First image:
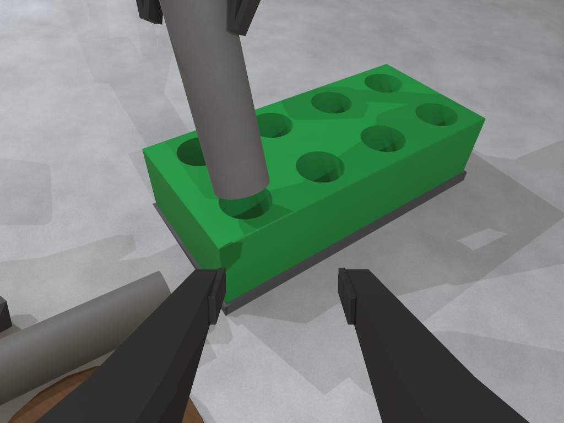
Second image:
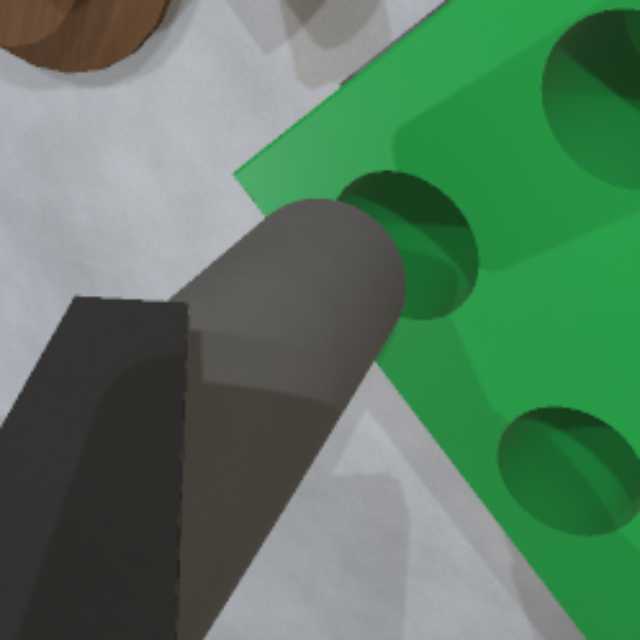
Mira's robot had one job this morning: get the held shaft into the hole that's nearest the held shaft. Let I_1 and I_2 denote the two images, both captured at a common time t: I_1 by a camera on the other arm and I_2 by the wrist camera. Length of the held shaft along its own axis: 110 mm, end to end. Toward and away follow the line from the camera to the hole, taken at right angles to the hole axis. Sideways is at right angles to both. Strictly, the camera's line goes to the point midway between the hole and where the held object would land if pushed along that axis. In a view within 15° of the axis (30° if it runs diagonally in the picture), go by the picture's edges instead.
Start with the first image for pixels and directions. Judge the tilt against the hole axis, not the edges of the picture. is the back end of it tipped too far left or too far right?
left

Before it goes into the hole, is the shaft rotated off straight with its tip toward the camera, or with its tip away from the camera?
It's rotated with its tip toward the camera.

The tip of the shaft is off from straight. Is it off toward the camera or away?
toward

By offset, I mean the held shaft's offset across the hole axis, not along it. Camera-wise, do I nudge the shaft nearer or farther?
farther

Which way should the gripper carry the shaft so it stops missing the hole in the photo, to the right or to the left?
It should carry it to the right.
